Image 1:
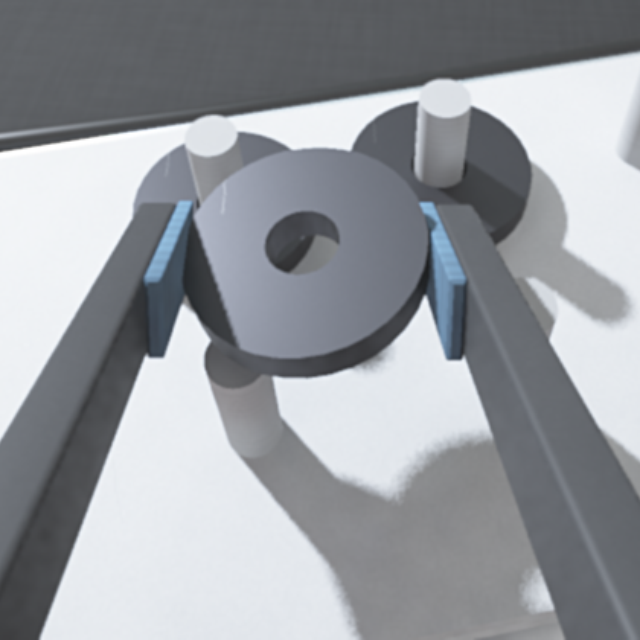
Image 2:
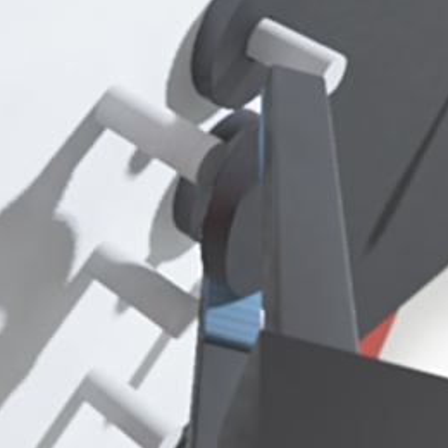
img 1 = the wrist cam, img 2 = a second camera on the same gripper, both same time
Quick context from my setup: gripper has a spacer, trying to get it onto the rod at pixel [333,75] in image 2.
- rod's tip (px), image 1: x=210, y=135
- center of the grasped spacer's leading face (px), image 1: x=309, y=265
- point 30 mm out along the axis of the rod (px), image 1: x=182, y=1
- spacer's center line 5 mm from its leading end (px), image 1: x=303, y=246
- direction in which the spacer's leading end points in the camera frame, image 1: [0.18, 0.69, 0.70]
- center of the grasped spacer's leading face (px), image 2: x=251, y=198
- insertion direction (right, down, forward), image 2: [-0.77, -0.41, 0.49]
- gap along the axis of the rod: 3.7 mm
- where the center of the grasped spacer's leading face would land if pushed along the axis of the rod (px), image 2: x=236, y=189
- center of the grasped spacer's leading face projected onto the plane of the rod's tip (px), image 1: x=310, y=279

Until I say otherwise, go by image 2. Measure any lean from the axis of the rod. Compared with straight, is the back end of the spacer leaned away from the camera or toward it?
Toward the camera

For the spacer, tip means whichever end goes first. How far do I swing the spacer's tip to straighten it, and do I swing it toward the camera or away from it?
2.2°, toward the camera

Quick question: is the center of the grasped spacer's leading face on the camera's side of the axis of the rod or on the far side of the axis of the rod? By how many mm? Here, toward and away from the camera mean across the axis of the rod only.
16.1 mm to the camera's side

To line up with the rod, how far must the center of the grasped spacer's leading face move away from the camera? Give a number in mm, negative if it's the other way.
+16.1

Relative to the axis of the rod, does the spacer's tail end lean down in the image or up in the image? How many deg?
6.7 degrees up

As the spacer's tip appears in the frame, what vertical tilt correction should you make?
Tip tilted up

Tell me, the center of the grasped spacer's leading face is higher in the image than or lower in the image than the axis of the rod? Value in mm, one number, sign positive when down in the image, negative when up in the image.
+29.6

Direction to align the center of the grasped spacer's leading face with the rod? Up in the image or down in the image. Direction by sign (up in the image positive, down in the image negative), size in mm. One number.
+29.6
